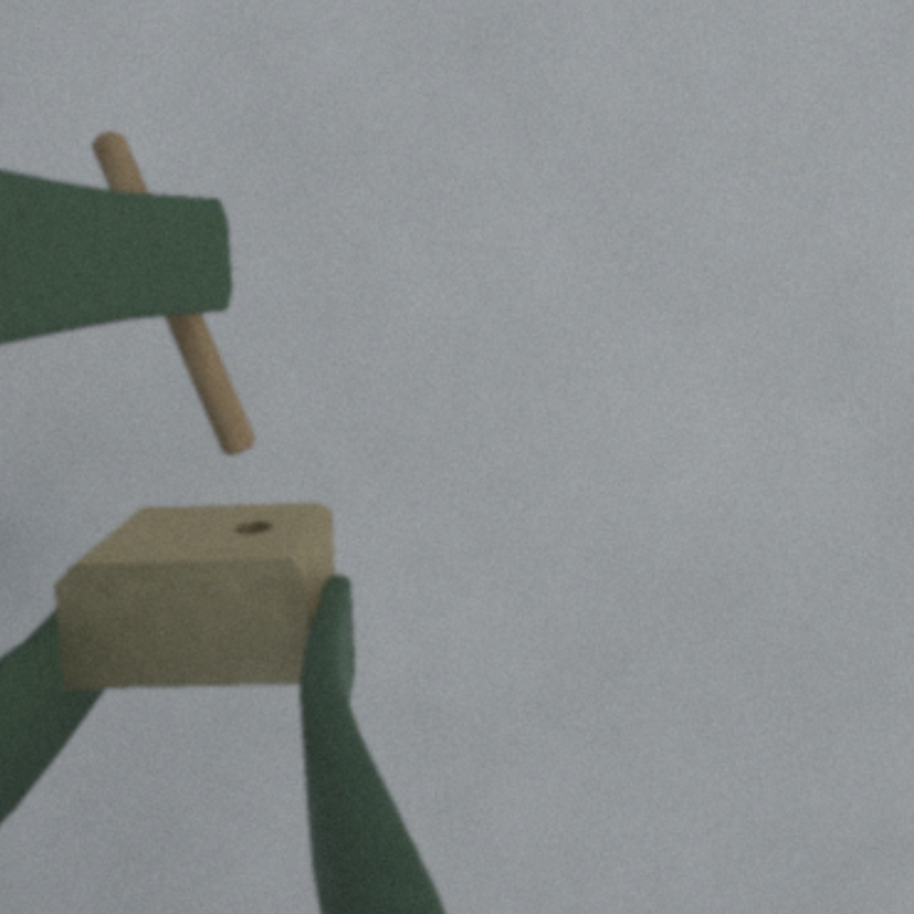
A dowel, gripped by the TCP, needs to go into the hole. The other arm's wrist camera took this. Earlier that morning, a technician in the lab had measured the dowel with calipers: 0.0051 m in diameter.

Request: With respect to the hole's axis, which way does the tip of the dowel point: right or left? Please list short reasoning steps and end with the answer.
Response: Tip at [241, 451]
50 mm back along its center line: [108, 143]
If it were straight, that would be at [216, 79]
The difference has a component of 121.6 px left
At about 7.51 px/mm, that's 121.6 / 7.51 = 16.2 mm
Its tail end leans asin(16.2 / 50) = 19° that way, so its tip points right
Answer: Right

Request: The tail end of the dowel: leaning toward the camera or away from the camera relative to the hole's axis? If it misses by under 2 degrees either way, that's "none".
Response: Away
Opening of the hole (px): [253, 527]
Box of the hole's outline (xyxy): [234, 521, 273, 534]
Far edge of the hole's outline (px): [253, 521]
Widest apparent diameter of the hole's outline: 40 px
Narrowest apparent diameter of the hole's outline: 12 px
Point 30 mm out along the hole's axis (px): [239, 315]
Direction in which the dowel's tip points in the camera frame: [0.42, 0.90, -0.12]
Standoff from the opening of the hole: 10.9 mm
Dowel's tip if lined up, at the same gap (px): [248, 452]
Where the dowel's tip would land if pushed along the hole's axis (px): [246, 526]
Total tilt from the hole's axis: 27 degrees
